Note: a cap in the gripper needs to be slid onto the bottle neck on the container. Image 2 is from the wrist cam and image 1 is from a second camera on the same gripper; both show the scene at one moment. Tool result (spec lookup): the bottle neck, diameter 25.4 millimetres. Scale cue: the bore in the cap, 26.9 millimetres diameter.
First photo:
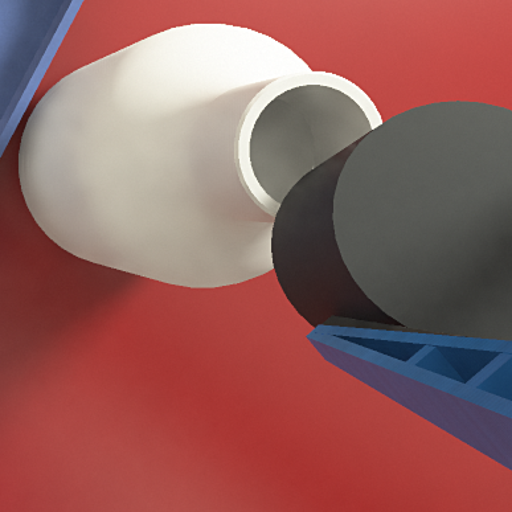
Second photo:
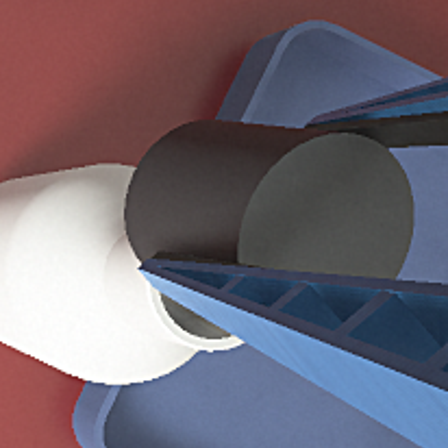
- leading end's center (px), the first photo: [378, 250]
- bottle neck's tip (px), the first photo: [311, 148]
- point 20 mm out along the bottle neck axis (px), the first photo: [389, 142]
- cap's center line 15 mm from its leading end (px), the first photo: [424, 234]
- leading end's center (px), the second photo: [198, 203]
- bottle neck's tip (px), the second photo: [211, 286]
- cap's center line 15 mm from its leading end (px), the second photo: [266, 220]
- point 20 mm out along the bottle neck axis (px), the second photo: [284, 296]
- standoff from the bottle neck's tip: 8 mm
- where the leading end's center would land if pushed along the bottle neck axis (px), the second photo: [175, 204]
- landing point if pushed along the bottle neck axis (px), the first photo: [349, 247]

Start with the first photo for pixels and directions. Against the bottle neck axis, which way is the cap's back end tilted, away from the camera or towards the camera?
towards

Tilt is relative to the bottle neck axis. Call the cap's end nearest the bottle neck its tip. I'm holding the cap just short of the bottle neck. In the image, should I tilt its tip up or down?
Up

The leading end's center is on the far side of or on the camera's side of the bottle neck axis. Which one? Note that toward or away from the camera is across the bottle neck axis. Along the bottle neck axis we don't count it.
far side
